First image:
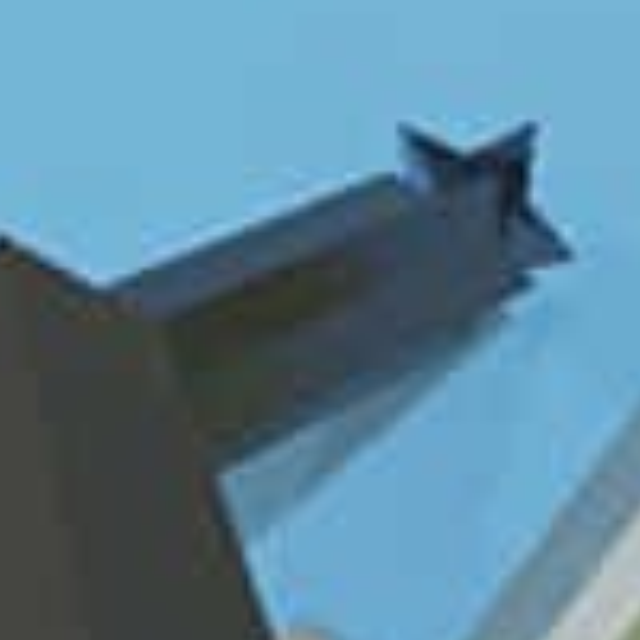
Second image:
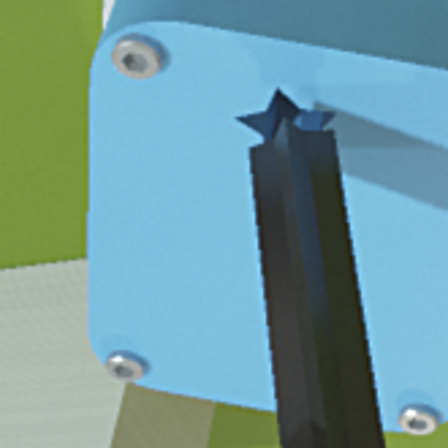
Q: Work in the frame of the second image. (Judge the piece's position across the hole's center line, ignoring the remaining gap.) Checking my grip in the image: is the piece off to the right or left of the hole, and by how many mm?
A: Right, 1.0 mm
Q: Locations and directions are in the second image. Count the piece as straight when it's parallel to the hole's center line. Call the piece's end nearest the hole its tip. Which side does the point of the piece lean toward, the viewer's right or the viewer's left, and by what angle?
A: The viewer's left, 13.6°
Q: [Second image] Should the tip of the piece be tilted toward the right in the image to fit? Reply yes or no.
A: yes
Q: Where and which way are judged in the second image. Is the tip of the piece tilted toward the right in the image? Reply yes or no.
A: no
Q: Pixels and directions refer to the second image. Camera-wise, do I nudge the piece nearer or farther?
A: farther
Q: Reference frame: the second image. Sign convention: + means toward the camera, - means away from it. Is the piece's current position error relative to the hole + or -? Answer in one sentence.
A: The error is +.
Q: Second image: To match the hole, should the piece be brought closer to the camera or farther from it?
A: Farther
